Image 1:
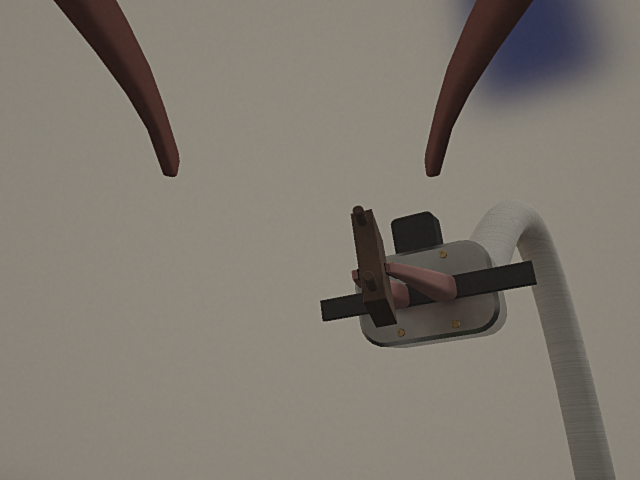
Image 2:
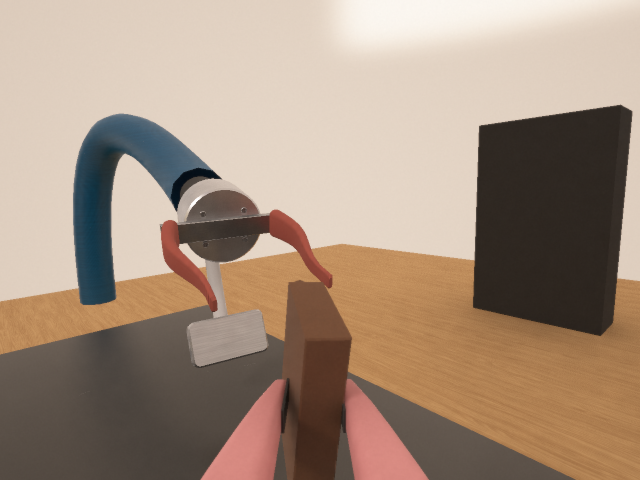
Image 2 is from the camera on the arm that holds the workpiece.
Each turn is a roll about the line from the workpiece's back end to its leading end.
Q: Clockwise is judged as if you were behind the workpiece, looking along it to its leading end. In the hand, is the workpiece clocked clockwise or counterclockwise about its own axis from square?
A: clockwise
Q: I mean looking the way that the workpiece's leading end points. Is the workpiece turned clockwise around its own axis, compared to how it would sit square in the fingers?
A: yes
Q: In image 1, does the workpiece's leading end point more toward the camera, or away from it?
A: toward
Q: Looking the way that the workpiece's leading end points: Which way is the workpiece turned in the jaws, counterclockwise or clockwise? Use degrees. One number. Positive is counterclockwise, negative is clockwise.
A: -5
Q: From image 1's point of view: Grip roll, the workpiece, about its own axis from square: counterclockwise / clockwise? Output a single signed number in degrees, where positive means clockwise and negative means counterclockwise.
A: -5
